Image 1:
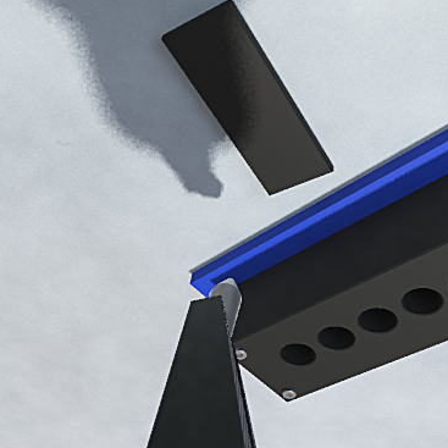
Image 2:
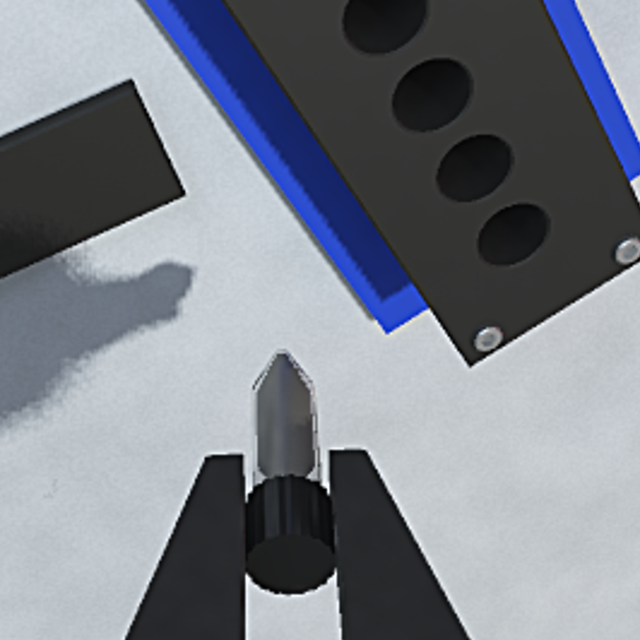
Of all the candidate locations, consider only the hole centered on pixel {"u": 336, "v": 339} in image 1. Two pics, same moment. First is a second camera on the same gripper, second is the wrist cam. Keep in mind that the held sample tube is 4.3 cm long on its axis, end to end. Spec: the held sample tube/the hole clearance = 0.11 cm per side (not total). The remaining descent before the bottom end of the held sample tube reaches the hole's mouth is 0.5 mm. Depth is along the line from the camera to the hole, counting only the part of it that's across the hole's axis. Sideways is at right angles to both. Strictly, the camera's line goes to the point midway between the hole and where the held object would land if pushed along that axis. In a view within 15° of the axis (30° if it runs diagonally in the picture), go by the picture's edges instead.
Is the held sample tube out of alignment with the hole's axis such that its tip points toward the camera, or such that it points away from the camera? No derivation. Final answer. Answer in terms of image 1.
Away

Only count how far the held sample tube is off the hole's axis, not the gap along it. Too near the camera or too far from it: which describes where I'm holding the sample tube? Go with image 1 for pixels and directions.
Too near the camera.

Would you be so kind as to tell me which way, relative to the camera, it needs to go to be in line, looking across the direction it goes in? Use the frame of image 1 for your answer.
Away from the camera
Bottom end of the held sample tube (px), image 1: [230, 281]
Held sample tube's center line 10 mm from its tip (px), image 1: [225, 298]
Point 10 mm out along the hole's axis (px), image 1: [336, 363]
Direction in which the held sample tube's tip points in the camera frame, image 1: [0.20, -0.41, 0.89]
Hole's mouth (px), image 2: [475, 170]
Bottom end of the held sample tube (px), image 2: [281, 354]
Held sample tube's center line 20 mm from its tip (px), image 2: [285, 442]
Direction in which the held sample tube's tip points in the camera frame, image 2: [-0.02, -0.57, 0.82]
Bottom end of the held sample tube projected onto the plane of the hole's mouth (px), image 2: [280, 353]
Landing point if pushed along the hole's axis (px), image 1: [230, 280]
